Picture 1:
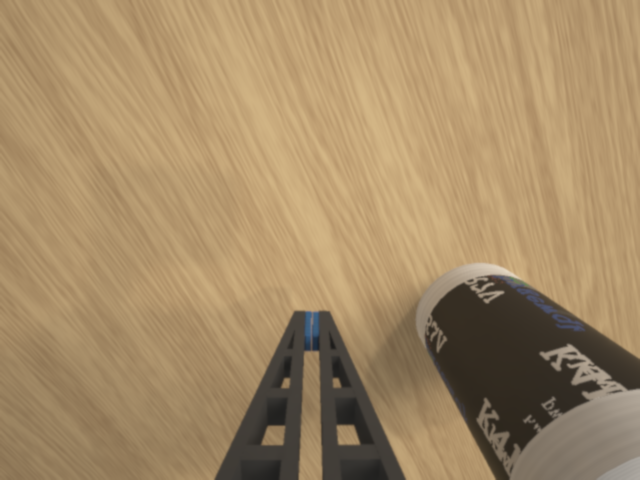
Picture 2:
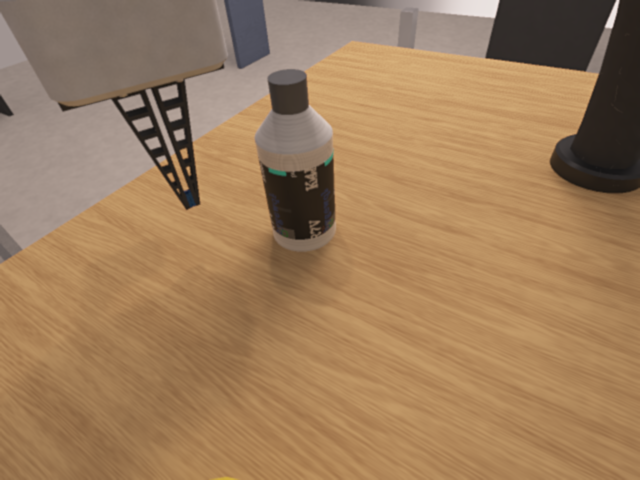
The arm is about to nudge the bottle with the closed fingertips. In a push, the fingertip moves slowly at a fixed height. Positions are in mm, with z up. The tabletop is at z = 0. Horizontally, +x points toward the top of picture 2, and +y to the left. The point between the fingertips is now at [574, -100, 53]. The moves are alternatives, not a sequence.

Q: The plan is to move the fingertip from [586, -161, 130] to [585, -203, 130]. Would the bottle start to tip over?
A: Yes

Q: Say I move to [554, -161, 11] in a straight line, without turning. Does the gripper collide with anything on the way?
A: Yes

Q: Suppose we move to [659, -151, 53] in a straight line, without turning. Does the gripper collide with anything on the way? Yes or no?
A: No
